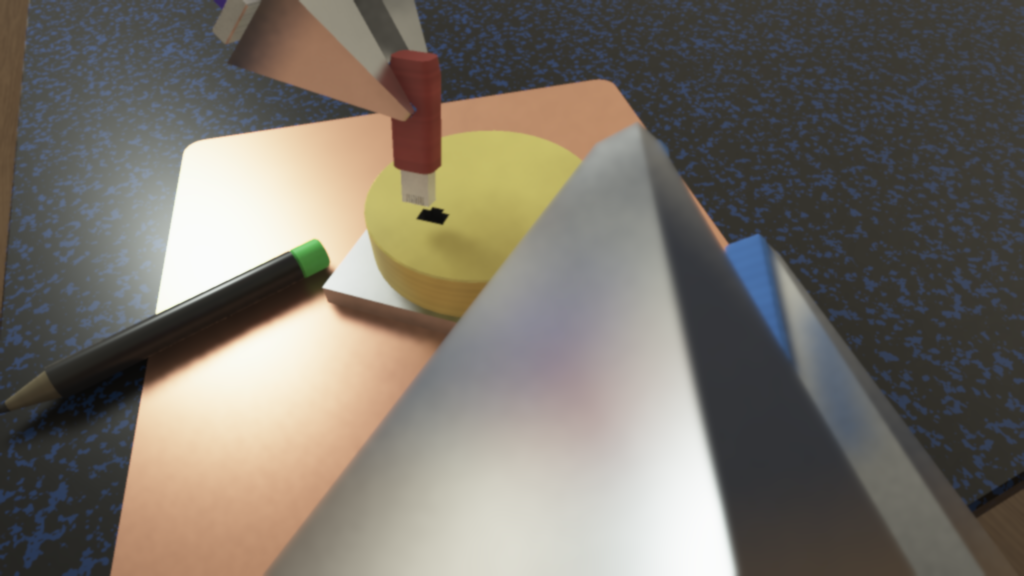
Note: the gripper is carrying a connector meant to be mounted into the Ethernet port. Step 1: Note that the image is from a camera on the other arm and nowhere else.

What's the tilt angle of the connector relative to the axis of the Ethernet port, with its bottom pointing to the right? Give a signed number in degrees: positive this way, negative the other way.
-7

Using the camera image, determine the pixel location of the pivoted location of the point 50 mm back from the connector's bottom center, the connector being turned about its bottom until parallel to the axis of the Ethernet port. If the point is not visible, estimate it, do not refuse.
(399, 87)

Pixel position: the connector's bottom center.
(419, 201)

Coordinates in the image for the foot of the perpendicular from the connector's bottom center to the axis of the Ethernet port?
(429, 196)

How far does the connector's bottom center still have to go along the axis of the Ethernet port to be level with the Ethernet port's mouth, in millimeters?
10.6 mm

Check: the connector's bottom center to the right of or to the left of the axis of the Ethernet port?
Left

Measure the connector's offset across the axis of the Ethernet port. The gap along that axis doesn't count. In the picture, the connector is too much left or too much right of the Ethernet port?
Too much left

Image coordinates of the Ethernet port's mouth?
(432, 216)

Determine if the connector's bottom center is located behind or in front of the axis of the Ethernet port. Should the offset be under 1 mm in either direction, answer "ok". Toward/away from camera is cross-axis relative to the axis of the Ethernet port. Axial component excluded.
In front

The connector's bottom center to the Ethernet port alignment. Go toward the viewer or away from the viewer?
Away

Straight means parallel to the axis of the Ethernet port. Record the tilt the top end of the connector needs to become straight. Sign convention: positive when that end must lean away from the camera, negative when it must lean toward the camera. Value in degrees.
-12°

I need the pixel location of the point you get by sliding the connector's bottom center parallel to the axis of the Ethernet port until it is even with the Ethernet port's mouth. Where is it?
(422, 221)

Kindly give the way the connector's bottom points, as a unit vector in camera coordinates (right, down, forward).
[-0.05, 0.83, 0.56]
